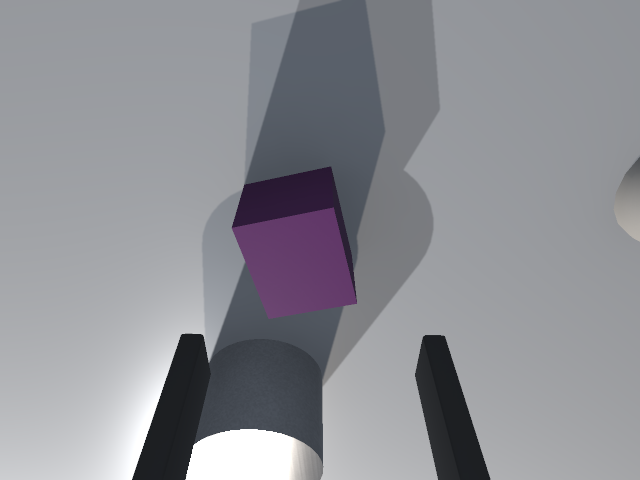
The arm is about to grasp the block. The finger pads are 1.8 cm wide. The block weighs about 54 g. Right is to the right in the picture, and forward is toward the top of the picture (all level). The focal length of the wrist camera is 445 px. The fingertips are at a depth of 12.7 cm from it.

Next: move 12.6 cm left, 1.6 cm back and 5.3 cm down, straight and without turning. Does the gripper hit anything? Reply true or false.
false
